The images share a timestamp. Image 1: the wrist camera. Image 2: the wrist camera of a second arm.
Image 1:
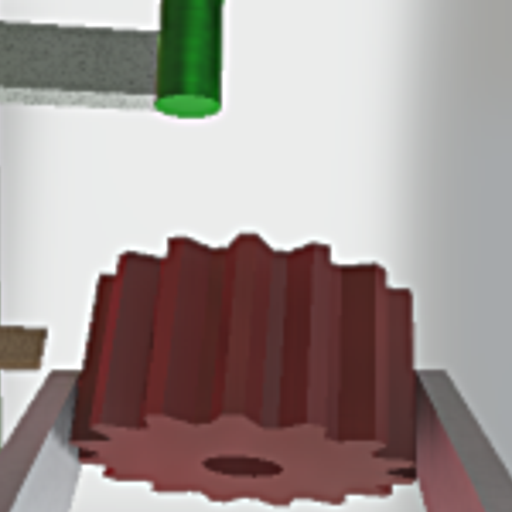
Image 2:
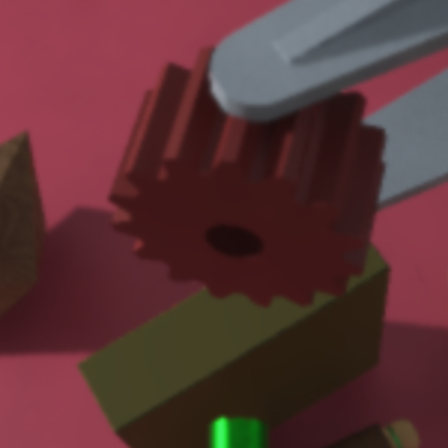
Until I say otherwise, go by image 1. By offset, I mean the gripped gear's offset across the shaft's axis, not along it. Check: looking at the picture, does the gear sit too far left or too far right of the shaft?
Too far right
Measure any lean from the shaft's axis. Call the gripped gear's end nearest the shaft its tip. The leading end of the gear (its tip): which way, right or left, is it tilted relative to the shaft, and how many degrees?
Right, 4°
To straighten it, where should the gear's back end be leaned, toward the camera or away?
It should be leaned away from the camera.
